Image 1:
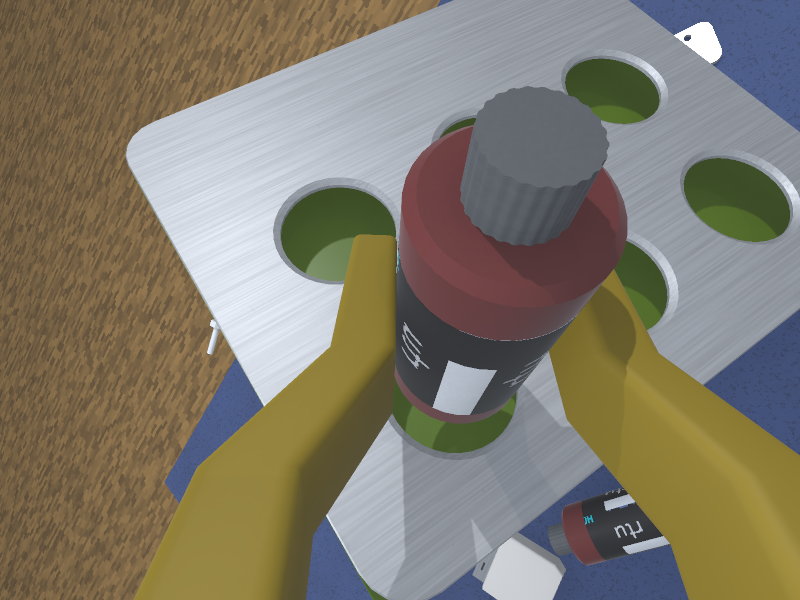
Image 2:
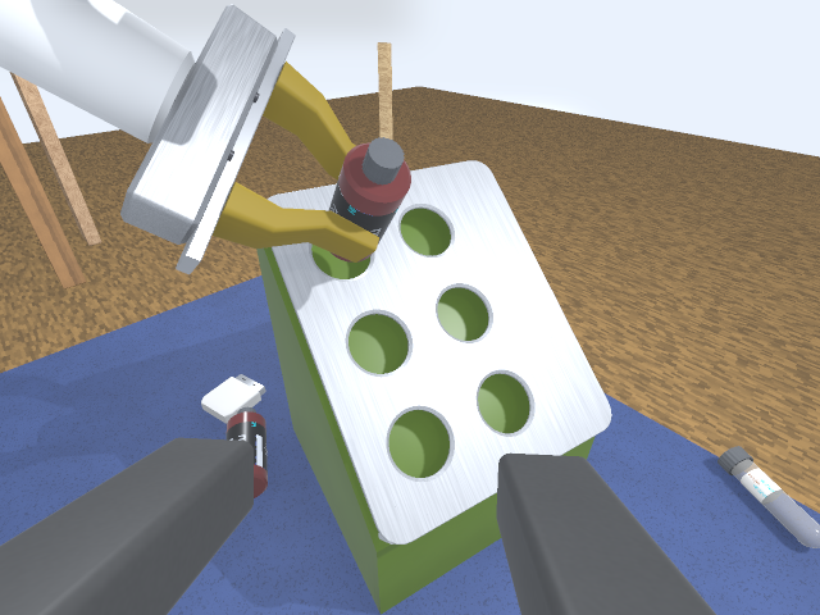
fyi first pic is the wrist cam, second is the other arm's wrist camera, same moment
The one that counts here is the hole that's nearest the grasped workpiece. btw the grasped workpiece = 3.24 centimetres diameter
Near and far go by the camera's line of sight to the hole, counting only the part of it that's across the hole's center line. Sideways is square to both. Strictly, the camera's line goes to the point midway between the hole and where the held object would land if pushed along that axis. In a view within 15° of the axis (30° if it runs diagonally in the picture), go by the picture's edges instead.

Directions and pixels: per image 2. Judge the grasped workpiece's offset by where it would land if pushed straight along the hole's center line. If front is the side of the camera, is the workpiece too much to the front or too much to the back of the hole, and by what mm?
Too much to the back, 1.2 mm.

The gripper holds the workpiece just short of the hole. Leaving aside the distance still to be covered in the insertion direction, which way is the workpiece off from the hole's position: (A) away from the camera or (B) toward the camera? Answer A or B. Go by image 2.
A

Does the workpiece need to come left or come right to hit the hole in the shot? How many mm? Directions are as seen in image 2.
Left, 1.0 mm

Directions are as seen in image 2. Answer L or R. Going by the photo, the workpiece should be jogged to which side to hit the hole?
L
